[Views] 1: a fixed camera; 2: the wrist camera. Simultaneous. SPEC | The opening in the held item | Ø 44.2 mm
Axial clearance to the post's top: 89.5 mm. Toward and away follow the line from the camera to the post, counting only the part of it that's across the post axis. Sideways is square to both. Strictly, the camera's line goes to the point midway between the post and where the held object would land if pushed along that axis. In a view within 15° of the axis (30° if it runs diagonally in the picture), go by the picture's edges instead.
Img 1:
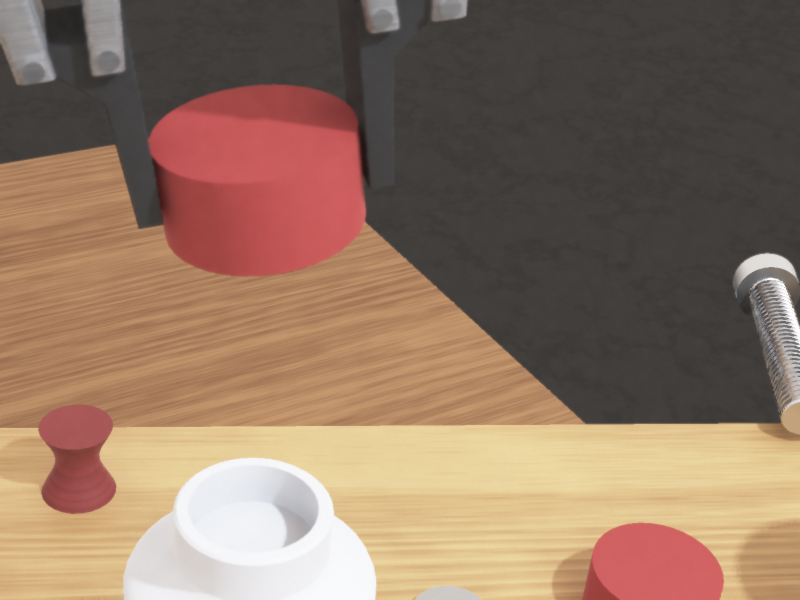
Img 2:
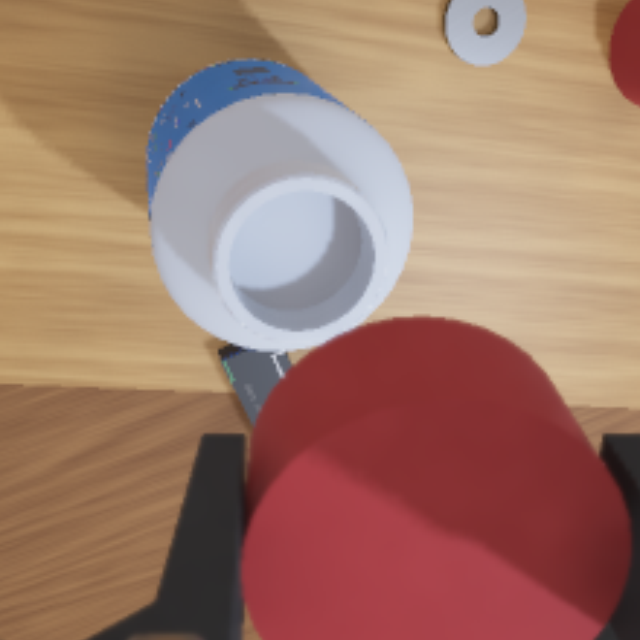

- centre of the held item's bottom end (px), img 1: (265, 221)
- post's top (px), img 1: (254, 507)
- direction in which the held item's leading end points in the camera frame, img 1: [0.06, 0.82, 0.57]
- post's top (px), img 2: (302, 263)
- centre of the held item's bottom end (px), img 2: (409, 463)
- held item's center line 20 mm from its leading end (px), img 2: (431, 550)
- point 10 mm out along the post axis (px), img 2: (310, 277)
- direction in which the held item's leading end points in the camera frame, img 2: [-0.04, -0.39, 0.92]
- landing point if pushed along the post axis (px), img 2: (303, 263)
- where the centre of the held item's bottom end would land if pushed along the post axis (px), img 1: (254, 507)

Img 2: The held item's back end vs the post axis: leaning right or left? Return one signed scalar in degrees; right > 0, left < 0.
-8

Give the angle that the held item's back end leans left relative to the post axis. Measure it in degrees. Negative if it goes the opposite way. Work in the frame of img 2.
8

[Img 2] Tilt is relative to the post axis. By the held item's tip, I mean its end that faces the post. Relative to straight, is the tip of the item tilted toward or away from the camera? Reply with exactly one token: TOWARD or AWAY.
AWAY
